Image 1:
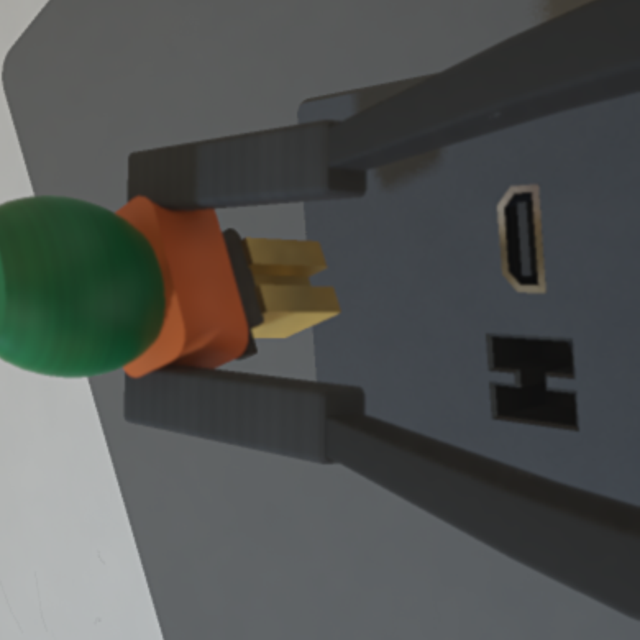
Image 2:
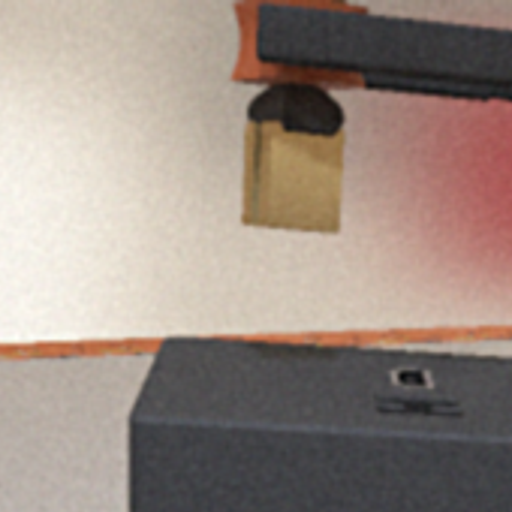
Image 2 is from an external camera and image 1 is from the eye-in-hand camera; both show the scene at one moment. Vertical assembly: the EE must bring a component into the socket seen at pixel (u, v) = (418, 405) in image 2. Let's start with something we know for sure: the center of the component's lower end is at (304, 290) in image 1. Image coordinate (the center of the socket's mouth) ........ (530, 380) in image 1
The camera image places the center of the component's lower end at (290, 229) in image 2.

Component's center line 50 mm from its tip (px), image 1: (41, 284)
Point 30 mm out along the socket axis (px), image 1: (394, 409)
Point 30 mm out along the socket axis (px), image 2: (429, 210)
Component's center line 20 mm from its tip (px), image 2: (295, 98)
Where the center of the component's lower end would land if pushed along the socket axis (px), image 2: (285, 377)
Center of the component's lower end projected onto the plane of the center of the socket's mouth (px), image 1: (405, 277)

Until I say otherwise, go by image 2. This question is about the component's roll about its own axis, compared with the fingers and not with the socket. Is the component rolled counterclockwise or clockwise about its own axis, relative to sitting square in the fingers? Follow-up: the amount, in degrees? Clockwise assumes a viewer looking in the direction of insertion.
Counterclockwise, 22 degrees

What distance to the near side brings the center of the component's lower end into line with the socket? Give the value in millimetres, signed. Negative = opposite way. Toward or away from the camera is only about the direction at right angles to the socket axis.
15.1

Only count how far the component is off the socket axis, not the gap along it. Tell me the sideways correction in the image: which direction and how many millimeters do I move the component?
Right, 21.5 mm

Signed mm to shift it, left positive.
-21.5 mm

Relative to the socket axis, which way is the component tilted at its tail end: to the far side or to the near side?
Far side

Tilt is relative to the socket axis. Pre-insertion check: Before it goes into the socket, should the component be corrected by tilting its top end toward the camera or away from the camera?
Its top end should be tilted 6° toward the camera.

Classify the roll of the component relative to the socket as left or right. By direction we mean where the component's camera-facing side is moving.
Right

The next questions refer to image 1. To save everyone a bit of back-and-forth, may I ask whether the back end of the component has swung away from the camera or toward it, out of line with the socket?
Toward
